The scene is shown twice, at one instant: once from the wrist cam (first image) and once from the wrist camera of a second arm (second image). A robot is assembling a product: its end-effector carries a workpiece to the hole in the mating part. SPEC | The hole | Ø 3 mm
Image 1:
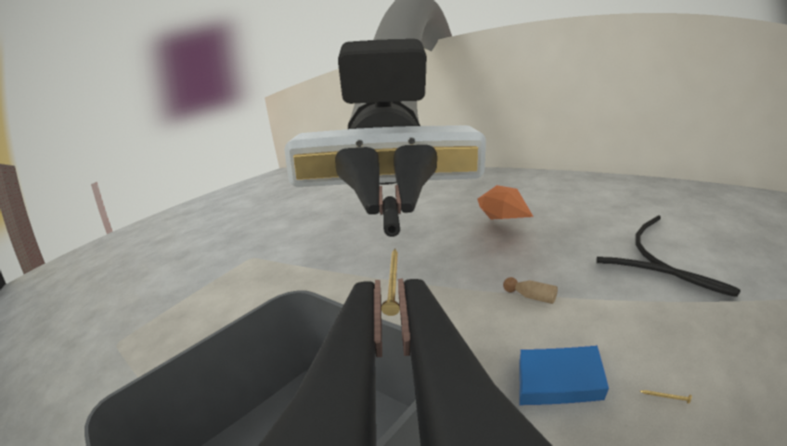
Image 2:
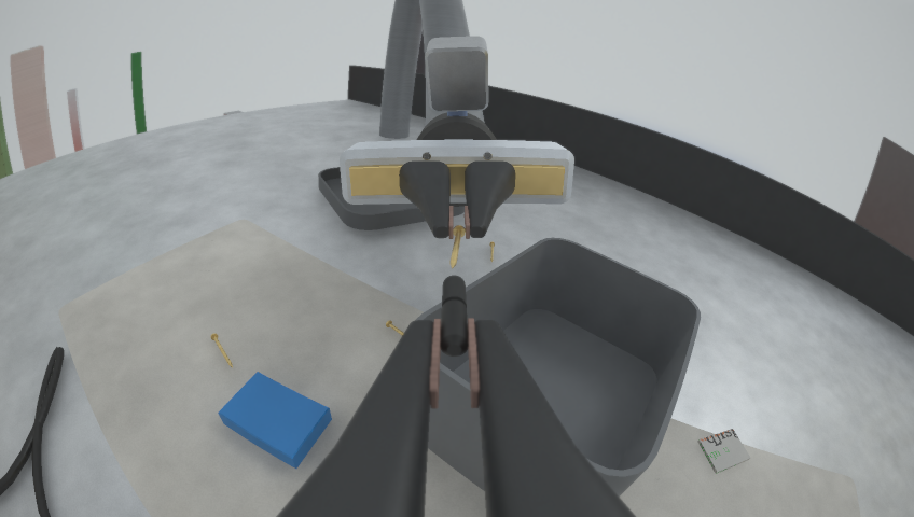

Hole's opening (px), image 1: (392, 230)
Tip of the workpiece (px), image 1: (395, 248)
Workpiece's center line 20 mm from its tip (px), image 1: (392, 283)
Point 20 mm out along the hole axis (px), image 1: (394, 258)
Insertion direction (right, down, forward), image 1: [-0.04, -0.41, 0.91]
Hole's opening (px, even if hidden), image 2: (454, 284)
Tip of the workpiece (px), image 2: (452, 268)
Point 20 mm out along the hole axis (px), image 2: (453, 254)
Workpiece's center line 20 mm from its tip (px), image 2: (457, 242)
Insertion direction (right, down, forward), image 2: [0.01, 0.42, -0.91]
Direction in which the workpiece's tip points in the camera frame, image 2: [-0.07, 0.41, -0.91]
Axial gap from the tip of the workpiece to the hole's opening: 12.0 mm
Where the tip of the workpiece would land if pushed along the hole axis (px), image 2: (452, 287)
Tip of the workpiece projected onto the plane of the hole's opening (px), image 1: (393, 232)
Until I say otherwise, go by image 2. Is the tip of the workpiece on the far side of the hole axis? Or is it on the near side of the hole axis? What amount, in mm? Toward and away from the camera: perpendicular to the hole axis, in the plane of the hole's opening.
1.1 mm to the far side
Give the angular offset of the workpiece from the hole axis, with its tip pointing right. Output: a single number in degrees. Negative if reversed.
-5
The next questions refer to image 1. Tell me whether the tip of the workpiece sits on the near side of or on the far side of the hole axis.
Far side
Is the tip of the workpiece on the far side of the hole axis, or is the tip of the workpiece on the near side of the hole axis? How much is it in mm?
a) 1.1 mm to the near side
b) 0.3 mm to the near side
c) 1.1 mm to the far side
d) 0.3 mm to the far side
c
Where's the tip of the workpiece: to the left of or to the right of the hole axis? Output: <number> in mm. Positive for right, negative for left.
0.5
